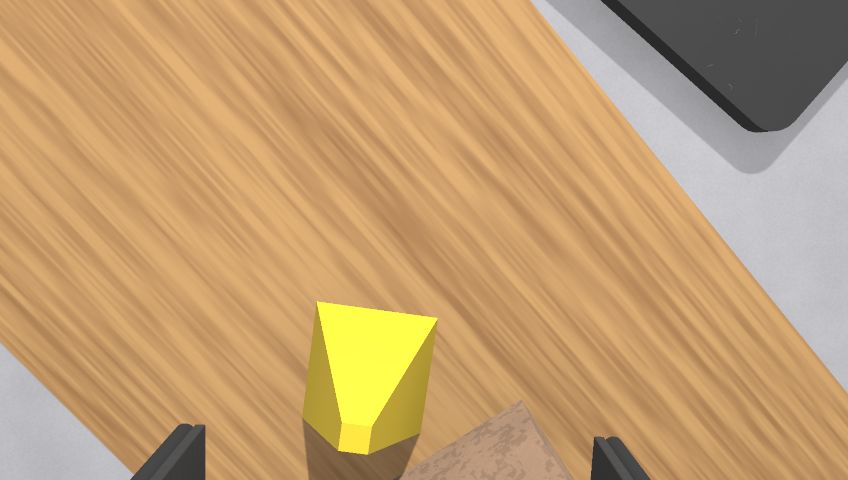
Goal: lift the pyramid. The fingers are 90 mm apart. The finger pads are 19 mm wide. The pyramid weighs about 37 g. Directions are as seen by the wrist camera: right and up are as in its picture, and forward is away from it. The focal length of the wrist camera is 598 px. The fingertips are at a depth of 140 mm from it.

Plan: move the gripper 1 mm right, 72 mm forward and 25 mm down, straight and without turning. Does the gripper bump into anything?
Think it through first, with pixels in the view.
Path of the gripper's tip: [399, 468] to [409, 460]
Height above the table: 73 mm to 5 mm
After 52 mm, a finger hits the sponge at [551, 453].
Answer: Yes

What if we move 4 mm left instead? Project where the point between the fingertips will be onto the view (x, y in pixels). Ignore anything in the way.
[384, 468]
